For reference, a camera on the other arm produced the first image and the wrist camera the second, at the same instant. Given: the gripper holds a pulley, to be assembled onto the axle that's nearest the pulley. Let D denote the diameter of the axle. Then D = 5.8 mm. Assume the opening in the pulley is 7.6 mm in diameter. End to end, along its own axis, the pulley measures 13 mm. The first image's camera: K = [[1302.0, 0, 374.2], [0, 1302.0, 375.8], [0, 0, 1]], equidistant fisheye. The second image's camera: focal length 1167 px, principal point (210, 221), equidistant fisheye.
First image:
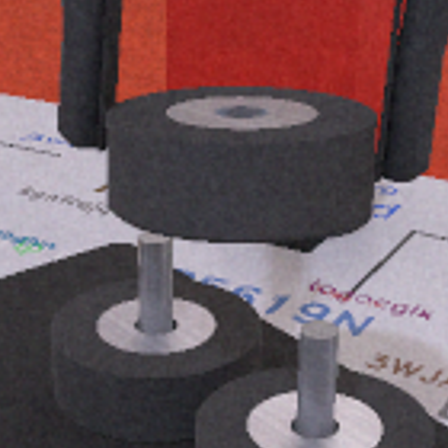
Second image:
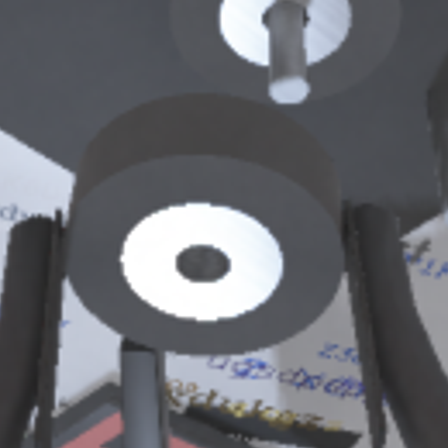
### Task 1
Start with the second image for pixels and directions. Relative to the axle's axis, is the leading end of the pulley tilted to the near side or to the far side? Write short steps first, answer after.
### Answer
Leading end at (207, 197)
10 mm back along its center line: (203, 247)
If it were straight, that would be at (205, 252)
The difference has a component of 5.3 px to the near side
At about 4.79 px/mm, that's 5.3 / 4.79 = 1.1 mm
Its tail end leans asin(1.1 / 10) = 6° that way, so its leading end points to the far side
So: far side
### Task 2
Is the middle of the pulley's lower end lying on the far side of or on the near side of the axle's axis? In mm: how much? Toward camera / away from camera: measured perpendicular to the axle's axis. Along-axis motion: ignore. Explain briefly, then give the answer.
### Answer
The second image: leading end at (207, 197), axle at (289, 89)
The first image: leading end at (240, 204), axle at (319, 329)
Let g be the gap along the axis, d the offset away from the second image's camera, and s the offset to the right in the second image
s ≈ -12.0 mm
In the second image it looks 14.4 mm out along the axis: 0.68 g + 0.74 d + 0.04 s = 14.4
In the first image it looks 16.9 mm out along the axis: 0.88 g - 0.47 d - 0.02 s = 16.9
Solving: g = 19.9 mm, d = 1.8 mm
So: far side, 1.8 mm
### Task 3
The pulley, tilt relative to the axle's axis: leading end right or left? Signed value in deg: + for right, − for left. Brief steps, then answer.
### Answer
Leading end at (207, 197)
10 mm back along its center line: (203, 247)
If it were straight, that would be at (205, 252)
The difference has a component of 1.9 px left
At about 7.5 px/mm, that's 1.9 / 7.5 = 0.3 mm
Its tail end leans asin(0.3 / 10) = 2° that way, so its leading end points right
So: 2
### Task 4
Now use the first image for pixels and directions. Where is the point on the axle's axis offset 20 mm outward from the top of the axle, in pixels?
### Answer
(326, 204)
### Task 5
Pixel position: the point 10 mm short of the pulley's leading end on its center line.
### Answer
(241, 135)
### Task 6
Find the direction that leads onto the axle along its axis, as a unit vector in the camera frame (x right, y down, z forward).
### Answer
[-0.07, 0.86, 0.50]
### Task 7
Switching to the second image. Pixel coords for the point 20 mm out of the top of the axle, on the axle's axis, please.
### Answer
(293, 188)
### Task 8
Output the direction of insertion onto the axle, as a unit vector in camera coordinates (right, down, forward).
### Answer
[0.02, -0.75, 0.66]
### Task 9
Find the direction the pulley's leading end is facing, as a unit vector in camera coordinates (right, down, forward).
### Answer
[0.04, -0.68, 0.73]
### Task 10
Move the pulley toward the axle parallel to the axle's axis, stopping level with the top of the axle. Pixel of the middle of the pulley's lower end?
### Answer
(209, 99)
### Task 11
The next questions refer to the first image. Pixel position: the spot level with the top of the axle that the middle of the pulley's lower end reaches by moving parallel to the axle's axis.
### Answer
(238, 329)
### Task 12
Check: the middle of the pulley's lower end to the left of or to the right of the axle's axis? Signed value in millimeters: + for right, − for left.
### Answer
-12.1
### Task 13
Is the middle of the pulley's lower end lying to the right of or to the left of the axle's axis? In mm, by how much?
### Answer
left, 12.1 mm
